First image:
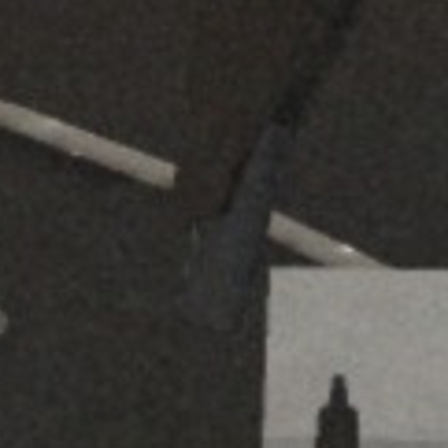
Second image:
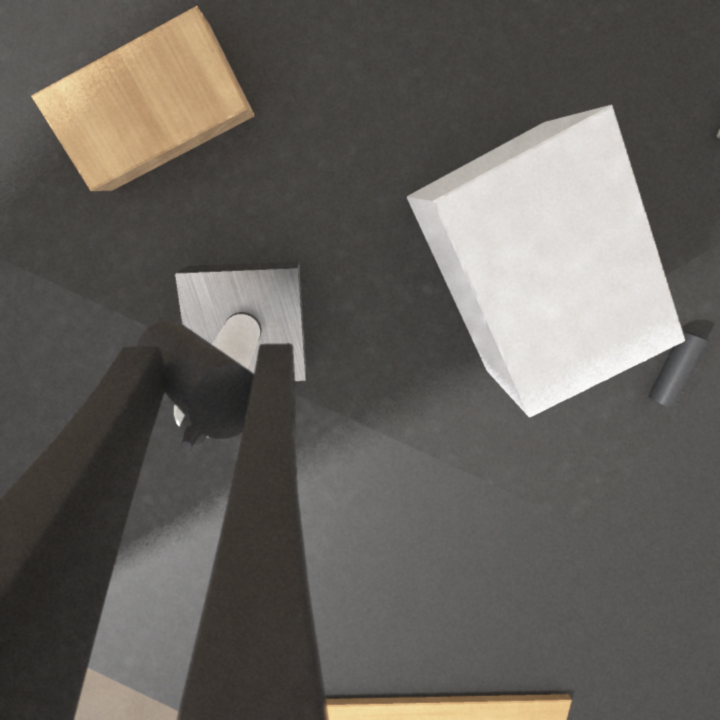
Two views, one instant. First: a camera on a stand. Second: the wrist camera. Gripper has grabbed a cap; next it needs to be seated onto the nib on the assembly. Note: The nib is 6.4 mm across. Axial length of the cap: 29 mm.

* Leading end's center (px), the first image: (208, 326)
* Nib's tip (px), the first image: (339, 378)
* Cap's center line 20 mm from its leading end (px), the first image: (241, 185)
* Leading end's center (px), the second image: (167, 348)
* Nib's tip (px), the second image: (186, 446)
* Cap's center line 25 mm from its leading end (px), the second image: (216, 392)
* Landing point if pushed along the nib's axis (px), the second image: (170, 344)
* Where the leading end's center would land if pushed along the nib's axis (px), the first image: (208, 341)

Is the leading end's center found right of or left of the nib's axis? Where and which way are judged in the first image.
Left

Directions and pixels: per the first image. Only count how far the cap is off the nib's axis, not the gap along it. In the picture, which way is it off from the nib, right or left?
left

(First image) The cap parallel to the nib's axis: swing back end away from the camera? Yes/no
No

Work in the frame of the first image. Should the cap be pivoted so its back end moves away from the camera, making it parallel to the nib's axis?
No

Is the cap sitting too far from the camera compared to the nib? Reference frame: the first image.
Yes

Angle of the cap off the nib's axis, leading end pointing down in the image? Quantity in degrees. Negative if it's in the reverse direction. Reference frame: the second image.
1

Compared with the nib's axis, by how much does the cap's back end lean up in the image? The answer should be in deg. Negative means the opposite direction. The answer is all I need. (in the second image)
1

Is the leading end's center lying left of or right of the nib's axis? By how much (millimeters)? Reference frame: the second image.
Left, 0.6 mm
